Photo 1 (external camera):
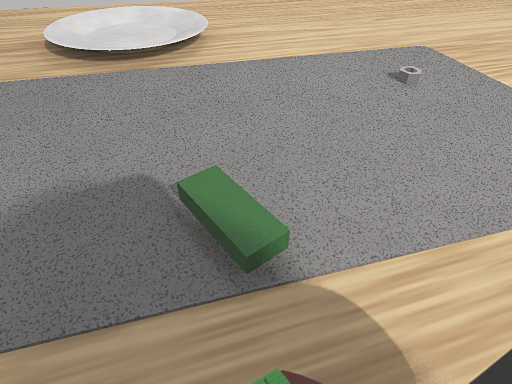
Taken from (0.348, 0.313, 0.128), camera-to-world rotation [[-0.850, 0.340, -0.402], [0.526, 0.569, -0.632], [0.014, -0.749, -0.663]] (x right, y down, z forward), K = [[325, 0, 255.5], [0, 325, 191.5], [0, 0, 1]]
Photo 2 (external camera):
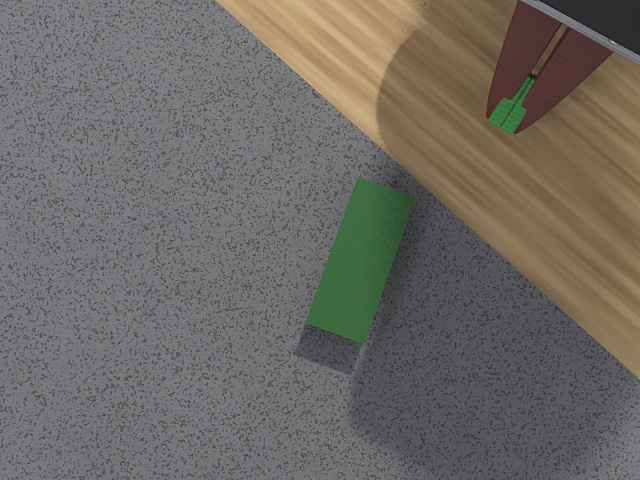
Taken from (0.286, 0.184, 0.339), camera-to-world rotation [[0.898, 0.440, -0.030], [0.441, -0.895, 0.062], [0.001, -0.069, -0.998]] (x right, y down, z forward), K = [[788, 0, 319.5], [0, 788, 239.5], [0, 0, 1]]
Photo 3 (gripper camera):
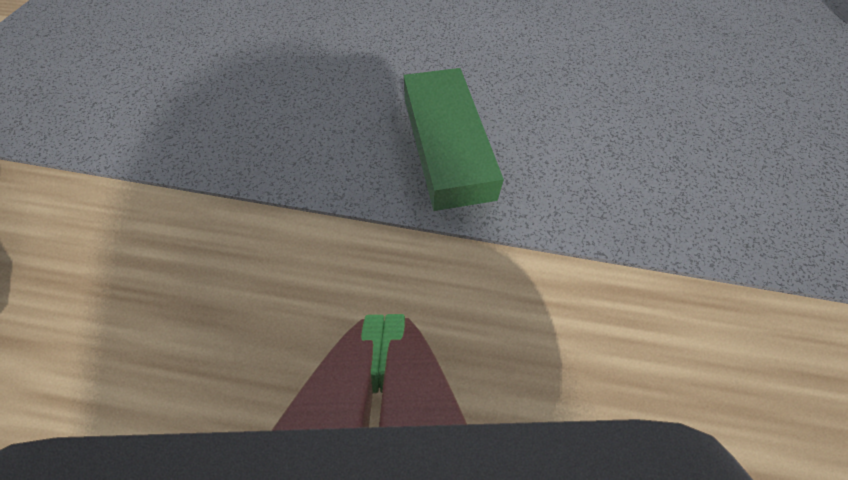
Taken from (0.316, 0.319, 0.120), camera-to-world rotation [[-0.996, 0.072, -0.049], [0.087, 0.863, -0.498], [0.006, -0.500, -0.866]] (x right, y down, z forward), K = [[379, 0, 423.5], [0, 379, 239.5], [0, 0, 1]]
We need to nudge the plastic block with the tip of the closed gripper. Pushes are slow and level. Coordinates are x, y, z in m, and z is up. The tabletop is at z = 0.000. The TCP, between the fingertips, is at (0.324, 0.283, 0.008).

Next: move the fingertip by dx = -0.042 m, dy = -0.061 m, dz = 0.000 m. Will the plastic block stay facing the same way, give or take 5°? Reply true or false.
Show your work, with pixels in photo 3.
The push goes from (385, 323) to (488, 162).
In photo 3, it goes mostly up.
The center of mass is at (447, 134).
The push's line passes right of the center of mass.
Pushing up, right of the center of mass, turns it counterclockwise.
Answer: false

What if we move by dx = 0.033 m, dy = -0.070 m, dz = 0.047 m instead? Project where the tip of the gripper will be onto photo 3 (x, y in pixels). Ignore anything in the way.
(247, 42)

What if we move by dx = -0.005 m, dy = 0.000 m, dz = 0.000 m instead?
(403, 321)
